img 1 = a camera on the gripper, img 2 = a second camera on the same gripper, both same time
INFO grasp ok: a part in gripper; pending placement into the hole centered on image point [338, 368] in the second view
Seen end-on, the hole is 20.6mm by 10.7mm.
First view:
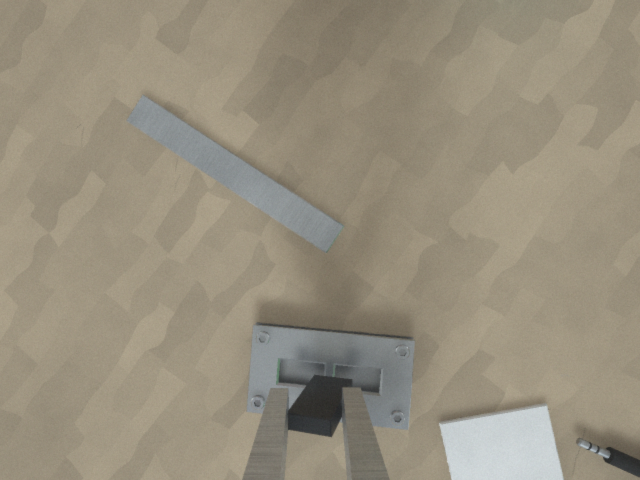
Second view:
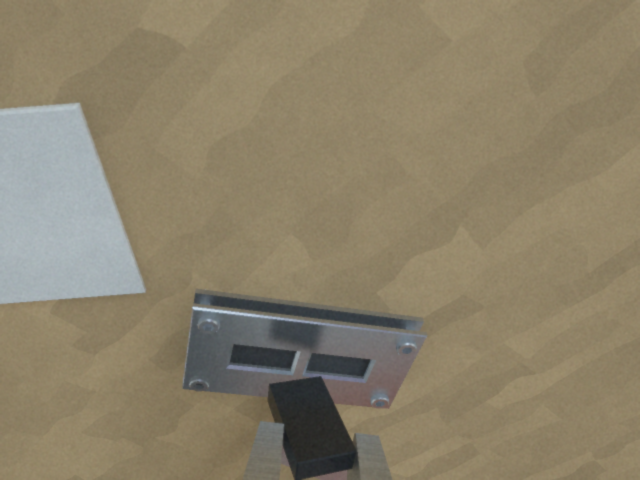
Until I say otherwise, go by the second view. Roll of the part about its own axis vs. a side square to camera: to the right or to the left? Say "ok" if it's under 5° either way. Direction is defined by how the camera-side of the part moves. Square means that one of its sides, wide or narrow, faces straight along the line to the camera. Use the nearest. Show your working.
Across its tip, its midline runs from (269, 391) to (318, 383)
Square to the camera, that would run from (270, 398) to (317, 377)
So it's rolled about 21° to the right
So: Right
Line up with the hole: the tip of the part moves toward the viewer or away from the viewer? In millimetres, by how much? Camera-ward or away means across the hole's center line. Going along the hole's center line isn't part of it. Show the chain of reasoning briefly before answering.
The second view: tip at (294, 387), hole at (338, 368)
The first view: tip at (333, 384), hole at (301, 373)
Let g be the gap along the axis, d the offset away from the second view's camera, and s the offset to the right in the second view
s ≈ -14.8 mm
In the second view it looks 4.7 mm out along the axis: 0.79 g + 0.61 d + 0.03 s = 4.7
In the first view it looks -1.7 mm out along the axis: 0.31 g - 0.79 d + 0.53 s = -1.7
Solving: g = 9.6 mm, d = -4.0 mm
So: Away, 4.0 mm
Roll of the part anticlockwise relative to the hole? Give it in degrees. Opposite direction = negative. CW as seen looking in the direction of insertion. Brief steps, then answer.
Across its tip, its midline runs from (269, 391) to (318, 383)
Matched to the hole, that would run from (269, 389) to (318, 385)
So it's rolled about 5° anticlockwise
So: 5
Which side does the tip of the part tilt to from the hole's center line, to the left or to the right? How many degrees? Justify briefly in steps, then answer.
Tip at (294, 387)
30 mm back along its center line: (325, 464)
If it were straight, that would be at (295, 479)
The difference has a component of 30.4 px to the right
At about 3.66 px/mm, that's 30.4 / 3.66 = 8.3 mm
Its tail end leans asin(8.3 / 30) = 16° that way, so its tip points to the left
So: Left, 16°
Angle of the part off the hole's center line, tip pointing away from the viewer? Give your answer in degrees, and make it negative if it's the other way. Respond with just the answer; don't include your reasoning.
8
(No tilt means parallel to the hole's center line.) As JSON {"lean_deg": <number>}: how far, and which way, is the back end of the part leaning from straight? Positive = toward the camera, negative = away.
{"lean_deg": 8}
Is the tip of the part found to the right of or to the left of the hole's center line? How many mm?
Left, 14.8 mm
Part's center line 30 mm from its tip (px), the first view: (309, 423)
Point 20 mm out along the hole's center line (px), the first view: (295, 388)
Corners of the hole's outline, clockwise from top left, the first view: (279, 359), (324, 364), (322, 388), (278, 383)
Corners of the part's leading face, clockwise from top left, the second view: (269, 383), (319, 376), (317, 391), (268, 399)
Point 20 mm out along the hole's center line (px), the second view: (343, 421)
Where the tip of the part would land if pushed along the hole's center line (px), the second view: (293, 363)
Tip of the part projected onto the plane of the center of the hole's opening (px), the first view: (334, 377)
